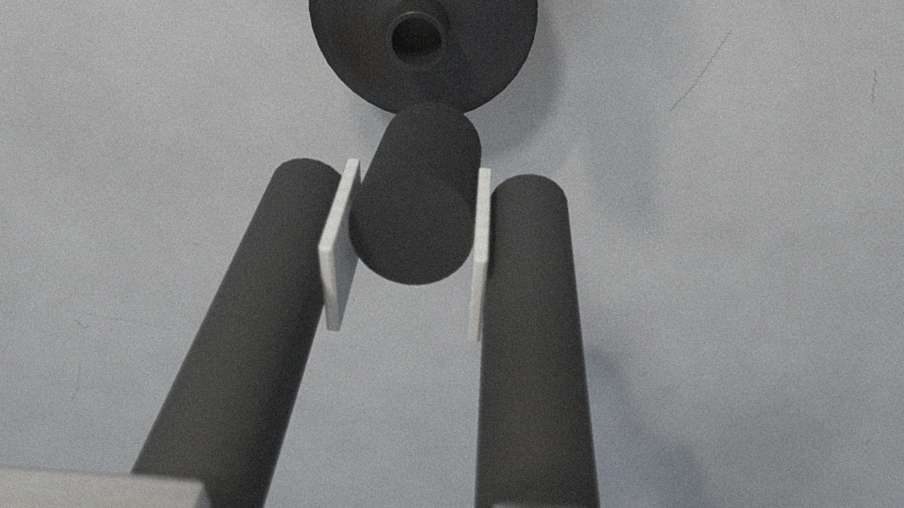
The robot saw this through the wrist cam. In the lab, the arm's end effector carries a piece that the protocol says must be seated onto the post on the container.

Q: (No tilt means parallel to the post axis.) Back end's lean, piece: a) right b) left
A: b
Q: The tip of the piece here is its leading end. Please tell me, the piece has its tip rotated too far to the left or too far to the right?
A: Too far to the right.
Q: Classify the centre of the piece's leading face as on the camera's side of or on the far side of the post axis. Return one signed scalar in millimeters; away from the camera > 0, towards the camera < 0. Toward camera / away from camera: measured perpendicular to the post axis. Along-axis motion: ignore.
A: +6.6
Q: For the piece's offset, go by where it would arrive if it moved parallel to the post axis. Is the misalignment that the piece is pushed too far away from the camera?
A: Yes
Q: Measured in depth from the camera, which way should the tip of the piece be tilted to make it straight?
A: Toward the camera
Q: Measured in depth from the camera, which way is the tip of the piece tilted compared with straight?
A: Away from the camera
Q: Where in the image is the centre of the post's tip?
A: [416, 42]
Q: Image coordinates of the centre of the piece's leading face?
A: [431, 150]
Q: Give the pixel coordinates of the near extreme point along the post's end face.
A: [421, 12]
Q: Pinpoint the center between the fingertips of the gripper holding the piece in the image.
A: [419, 203]
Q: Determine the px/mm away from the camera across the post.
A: 4.7
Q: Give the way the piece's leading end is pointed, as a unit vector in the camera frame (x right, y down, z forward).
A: [0.05, -0.49, 0.87]
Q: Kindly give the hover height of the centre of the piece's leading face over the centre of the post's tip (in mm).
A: 30.0 mm
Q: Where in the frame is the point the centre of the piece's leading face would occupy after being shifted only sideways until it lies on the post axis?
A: [400, 109]
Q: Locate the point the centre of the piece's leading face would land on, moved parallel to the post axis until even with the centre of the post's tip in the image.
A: [442, 79]
